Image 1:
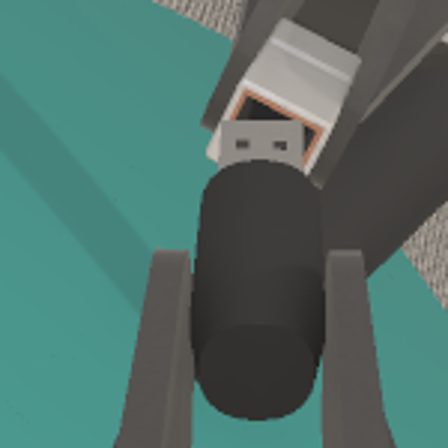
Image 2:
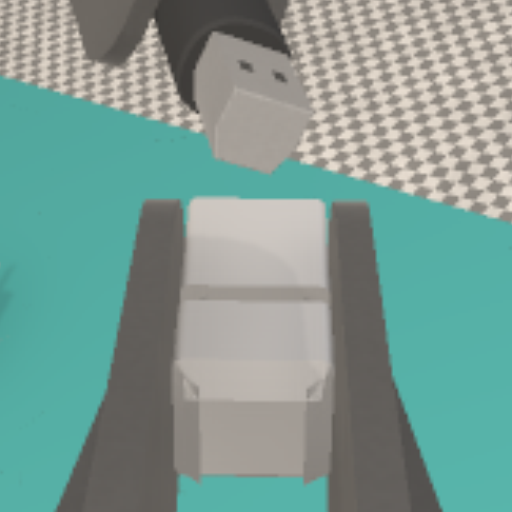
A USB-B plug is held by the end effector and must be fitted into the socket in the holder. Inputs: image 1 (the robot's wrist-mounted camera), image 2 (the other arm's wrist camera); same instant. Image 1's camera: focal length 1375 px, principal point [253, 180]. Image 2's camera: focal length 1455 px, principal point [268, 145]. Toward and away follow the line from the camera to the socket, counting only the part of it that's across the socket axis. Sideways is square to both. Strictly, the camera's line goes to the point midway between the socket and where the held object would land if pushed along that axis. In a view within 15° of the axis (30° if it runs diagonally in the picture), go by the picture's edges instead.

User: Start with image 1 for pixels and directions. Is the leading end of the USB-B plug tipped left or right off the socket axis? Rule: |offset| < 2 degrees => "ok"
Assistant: Left

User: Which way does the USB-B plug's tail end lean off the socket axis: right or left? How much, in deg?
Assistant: Right, 12 degrees

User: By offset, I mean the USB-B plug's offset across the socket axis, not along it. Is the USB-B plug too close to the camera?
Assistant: Yes.

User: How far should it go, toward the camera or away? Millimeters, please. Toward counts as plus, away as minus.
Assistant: -4.5 mm

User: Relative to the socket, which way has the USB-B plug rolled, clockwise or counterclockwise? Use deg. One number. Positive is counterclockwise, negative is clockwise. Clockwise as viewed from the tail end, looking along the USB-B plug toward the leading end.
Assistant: 24

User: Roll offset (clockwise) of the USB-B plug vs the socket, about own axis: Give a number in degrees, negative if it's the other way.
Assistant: -24
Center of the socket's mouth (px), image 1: [267, 142]
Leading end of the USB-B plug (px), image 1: [261, 151]
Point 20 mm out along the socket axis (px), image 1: [225, 222]
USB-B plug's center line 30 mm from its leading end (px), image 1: [257, 321]
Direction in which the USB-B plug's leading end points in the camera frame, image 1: [0.02, -0.48, 0.88]
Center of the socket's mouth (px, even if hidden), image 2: [256, 249]
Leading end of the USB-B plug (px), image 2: [259, 134]
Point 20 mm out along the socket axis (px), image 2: [259, 136]
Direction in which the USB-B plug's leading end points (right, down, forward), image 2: [0.20, 0.50, -0.84]
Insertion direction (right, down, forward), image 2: [-0.01, 0.49, -0.87]
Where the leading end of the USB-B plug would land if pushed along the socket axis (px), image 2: [257, 204]
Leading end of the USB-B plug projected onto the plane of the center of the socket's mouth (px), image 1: [284, 108]
